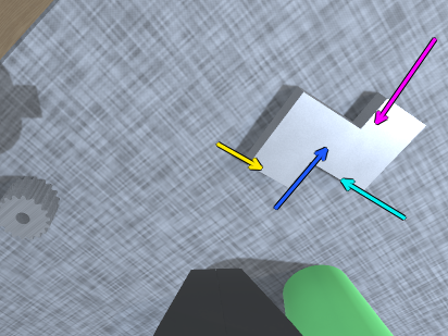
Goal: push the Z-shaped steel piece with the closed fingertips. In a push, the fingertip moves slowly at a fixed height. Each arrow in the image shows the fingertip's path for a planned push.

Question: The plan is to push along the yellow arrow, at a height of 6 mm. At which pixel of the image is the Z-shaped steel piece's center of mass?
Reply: (331, 141)

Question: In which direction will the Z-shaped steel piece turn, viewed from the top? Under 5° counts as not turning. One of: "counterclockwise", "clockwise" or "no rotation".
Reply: counterclockwise
